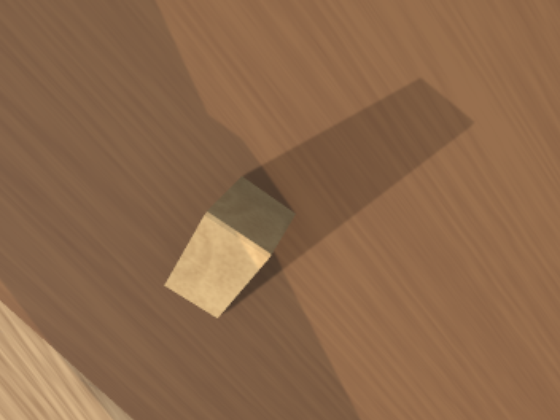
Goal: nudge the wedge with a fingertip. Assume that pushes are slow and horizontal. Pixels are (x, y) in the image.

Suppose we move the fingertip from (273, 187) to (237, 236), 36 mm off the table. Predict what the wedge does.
It slides along with almost no turn.
